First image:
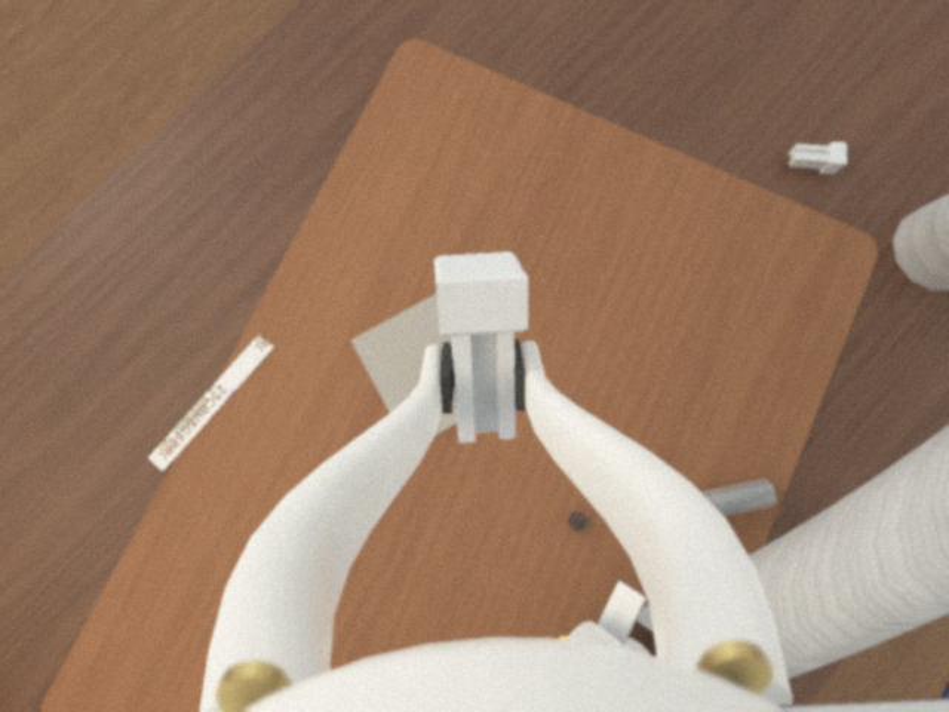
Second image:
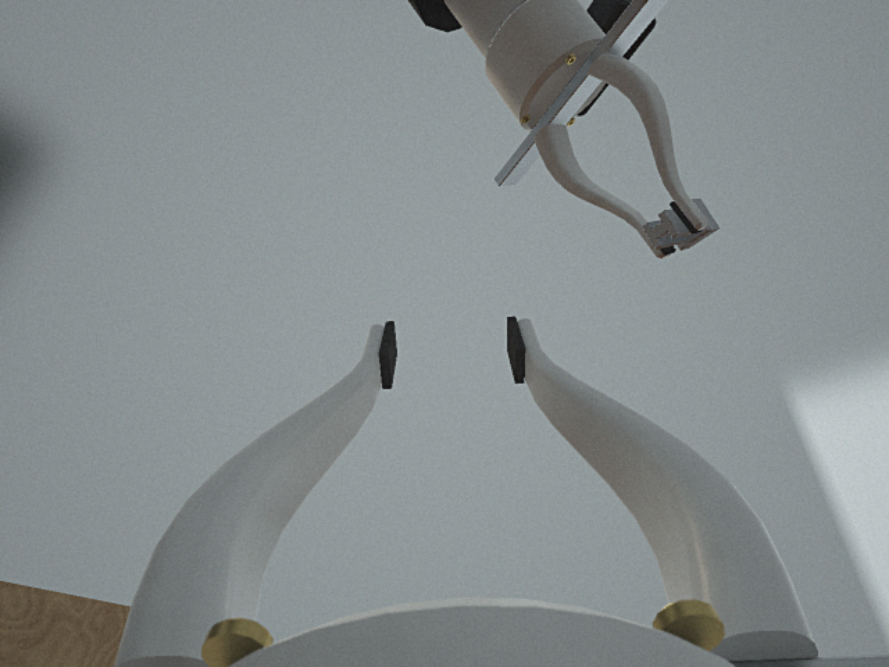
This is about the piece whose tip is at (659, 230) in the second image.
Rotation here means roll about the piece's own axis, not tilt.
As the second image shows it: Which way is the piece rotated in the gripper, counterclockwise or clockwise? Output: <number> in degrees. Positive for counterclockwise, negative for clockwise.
-4
